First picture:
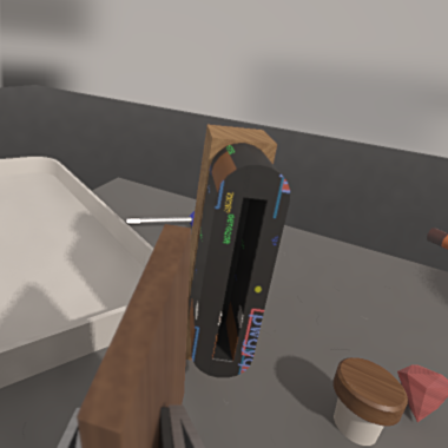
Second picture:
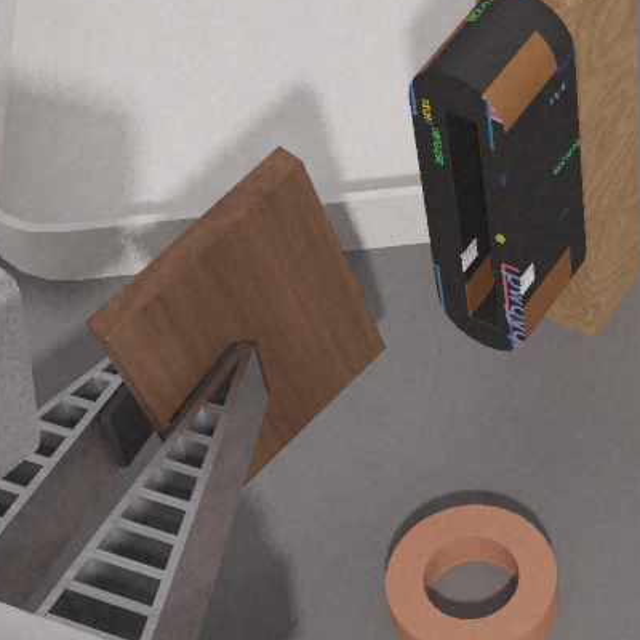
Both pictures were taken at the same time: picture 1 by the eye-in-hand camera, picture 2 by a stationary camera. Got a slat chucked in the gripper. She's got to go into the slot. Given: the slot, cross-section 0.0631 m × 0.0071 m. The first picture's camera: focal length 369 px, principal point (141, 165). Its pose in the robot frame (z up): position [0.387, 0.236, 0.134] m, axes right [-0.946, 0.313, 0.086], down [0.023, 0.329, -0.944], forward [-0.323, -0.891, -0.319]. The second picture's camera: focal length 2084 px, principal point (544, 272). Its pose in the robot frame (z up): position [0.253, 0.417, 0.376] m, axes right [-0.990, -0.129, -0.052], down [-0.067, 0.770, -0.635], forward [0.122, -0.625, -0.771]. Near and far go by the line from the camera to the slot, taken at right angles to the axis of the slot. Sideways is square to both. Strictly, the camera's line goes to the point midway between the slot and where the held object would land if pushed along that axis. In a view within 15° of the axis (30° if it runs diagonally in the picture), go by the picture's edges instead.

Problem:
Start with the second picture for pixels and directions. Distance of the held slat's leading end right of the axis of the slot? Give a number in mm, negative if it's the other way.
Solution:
-18.0
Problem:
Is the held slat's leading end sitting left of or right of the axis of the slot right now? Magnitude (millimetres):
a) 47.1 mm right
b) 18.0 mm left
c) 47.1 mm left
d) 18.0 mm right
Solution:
b
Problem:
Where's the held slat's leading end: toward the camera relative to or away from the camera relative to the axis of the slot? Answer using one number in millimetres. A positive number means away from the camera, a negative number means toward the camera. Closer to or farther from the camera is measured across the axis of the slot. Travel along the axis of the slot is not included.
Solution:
9.9
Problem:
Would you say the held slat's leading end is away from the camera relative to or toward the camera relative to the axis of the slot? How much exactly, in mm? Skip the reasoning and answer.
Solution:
Away, 9.9 mm
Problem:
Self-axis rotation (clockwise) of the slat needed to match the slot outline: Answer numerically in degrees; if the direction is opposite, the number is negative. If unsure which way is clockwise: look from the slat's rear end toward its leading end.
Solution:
5
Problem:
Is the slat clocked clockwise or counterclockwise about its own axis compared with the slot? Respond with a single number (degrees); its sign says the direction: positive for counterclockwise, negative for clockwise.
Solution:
5
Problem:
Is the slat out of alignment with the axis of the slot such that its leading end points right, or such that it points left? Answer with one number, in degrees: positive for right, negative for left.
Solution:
7
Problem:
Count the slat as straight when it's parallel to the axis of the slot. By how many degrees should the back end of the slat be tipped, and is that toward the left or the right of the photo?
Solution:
7°, toward the right.
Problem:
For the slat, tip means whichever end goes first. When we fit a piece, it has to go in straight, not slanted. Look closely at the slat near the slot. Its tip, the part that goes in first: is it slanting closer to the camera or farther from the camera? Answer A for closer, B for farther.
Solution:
A
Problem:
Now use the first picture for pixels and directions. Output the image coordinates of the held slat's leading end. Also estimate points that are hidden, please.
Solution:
(175, 317)
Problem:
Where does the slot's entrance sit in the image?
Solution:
(237, 286)
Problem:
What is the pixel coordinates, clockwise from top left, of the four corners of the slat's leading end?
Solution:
(165, 223), (191, 227), (184, 392), (164, 387)
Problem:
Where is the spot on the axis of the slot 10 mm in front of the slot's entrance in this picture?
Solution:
(242, 306)
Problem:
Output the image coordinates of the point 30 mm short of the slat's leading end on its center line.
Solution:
(144, 423)
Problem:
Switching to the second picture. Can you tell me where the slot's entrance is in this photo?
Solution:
(472, 226)
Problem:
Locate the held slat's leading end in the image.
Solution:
(335, 252)
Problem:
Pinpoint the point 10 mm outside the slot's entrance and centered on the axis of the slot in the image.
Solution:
(446, 259)
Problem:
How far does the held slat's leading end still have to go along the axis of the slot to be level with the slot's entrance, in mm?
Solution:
18.9 mm
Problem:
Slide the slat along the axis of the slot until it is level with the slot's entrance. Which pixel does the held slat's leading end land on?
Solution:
(387, 189)
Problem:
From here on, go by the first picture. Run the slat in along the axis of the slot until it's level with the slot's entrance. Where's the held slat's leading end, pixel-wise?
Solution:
(175, 278)
